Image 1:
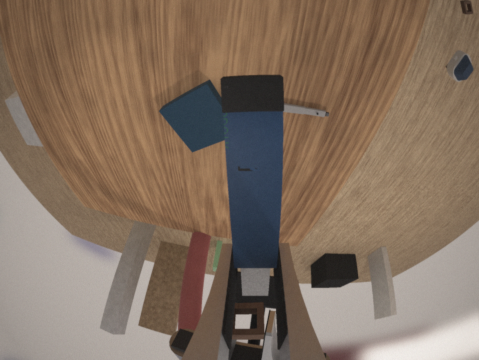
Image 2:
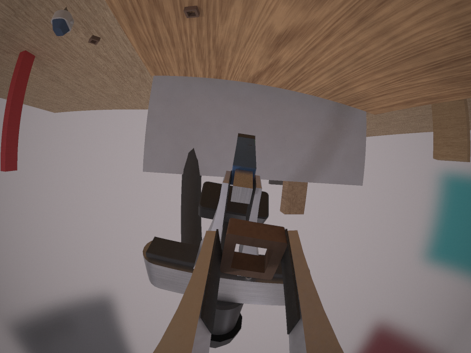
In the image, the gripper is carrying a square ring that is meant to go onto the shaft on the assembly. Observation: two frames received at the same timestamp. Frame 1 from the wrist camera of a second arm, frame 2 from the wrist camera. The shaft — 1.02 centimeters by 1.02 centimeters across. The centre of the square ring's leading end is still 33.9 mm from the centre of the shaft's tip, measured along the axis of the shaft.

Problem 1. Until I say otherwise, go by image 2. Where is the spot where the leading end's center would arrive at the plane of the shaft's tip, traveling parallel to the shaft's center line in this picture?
(252, 191)
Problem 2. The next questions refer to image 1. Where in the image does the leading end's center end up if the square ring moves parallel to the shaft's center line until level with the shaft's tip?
(243, 279)
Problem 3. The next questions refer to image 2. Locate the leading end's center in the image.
(252, 242)
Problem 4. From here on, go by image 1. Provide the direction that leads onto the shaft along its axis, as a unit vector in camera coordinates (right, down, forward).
[-0.04, -0.93, -0.36]
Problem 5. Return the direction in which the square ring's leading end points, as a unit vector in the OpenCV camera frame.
[-0.10, -0.87, -0.48]
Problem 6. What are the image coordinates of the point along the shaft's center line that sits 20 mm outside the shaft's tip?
(255, 310)
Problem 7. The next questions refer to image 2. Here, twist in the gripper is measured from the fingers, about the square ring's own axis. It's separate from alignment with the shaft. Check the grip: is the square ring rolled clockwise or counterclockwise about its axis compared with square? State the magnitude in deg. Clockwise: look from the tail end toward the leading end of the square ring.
clockwise, 12 degrees
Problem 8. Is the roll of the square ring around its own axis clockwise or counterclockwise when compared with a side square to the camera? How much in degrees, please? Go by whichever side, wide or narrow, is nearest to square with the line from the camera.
clockwise, 10 degrees
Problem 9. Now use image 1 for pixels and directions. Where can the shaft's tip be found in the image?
(255, 286)
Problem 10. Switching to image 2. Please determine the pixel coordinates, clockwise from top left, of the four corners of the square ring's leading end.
(229, 216), (285, 226), (270, 263), (222, 255)
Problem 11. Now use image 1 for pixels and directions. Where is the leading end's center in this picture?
(245, 318)
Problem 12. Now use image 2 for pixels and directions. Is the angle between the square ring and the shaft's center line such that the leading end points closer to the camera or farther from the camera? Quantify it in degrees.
farther, 8 degrees
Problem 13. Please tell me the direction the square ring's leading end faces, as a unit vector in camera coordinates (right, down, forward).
[0.10, -0.40, 0.91]
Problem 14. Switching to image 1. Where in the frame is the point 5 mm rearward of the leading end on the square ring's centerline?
(245, 321)
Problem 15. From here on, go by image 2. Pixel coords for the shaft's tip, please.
(241, 195)
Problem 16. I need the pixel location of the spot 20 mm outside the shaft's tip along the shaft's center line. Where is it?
(239, 222)
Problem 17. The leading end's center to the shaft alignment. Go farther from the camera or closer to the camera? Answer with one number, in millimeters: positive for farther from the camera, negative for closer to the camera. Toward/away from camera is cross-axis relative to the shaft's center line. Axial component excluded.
2.8
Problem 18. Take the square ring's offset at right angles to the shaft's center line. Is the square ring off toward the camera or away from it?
toward
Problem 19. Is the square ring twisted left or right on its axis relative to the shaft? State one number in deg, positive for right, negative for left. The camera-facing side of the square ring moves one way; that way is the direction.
1
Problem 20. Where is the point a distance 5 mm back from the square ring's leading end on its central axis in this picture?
(251, 251)
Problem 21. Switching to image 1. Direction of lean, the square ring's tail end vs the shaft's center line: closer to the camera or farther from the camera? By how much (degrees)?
farther, 8 degrees
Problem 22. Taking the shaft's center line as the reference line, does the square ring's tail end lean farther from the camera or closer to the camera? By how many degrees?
farther, 8 degrees
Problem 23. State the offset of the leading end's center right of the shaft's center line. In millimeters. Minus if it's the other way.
-5.1
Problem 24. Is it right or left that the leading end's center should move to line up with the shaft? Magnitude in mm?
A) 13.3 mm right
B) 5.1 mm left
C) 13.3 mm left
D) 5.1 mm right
D
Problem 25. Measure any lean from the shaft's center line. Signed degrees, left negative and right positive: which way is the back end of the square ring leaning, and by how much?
+3°
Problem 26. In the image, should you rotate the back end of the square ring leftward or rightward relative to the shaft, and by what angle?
Leftward, 3°
